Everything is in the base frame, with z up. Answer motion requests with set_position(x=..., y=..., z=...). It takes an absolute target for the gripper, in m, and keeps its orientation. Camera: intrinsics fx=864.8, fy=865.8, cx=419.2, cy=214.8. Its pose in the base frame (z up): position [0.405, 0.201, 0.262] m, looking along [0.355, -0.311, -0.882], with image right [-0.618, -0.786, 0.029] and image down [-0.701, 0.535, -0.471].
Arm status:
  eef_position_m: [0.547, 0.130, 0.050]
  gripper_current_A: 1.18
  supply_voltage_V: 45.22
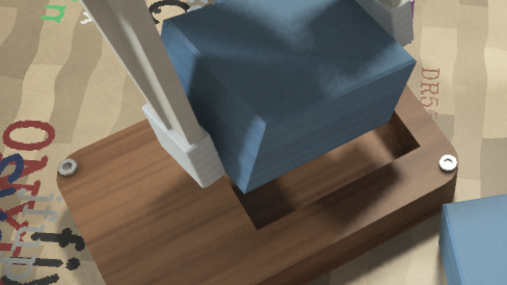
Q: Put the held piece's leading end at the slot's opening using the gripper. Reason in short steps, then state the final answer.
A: Now at [0.547, 0.130, 0.050]
Move by [-0.001, -0.009, -0.023]
x: 0.547 - 0.001 = 0.546
y: 0.130 - 0.009 = 0.121
z: 0.050 - 0.023 = 0.027
Answer: set_position(x=0.546, y=0.121, z=0.027)
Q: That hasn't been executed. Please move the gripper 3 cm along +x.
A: set_position(x=0.577, y=0.130, z=0.050)
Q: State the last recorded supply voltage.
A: 45.22 V
